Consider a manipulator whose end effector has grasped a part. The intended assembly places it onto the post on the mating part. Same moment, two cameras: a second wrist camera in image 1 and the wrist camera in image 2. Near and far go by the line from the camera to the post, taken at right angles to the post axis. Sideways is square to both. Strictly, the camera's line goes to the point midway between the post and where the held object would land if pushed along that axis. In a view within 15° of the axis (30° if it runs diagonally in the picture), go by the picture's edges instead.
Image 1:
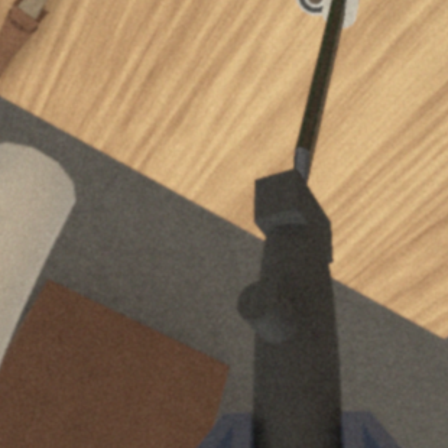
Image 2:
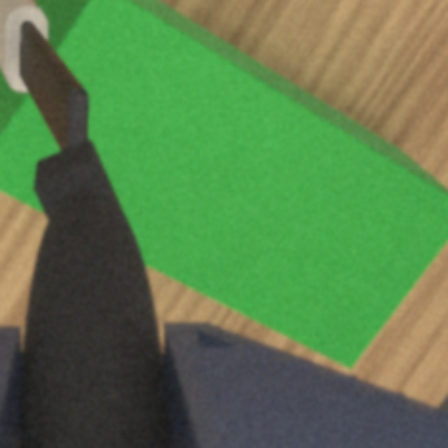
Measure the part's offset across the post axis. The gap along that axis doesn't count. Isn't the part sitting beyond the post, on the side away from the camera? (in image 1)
No
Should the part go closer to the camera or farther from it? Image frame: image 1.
Farther
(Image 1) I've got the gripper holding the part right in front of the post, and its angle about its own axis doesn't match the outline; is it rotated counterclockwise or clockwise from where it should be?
It's rotated 24° counterclockwise from where it should be.
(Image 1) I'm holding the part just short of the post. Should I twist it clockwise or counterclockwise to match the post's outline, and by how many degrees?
Clockwise, 24 degrees.
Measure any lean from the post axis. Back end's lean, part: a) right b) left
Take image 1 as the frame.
a
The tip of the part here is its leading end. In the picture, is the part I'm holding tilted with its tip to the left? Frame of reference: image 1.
Yes
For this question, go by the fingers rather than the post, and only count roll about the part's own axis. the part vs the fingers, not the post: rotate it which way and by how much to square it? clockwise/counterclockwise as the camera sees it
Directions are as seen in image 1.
clockwise, 22°
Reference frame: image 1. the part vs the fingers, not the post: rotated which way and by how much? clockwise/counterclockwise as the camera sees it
counterclockwise, 22°
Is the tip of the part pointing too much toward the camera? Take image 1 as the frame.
No
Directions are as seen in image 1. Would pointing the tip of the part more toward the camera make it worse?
No
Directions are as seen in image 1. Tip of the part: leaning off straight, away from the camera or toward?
Away
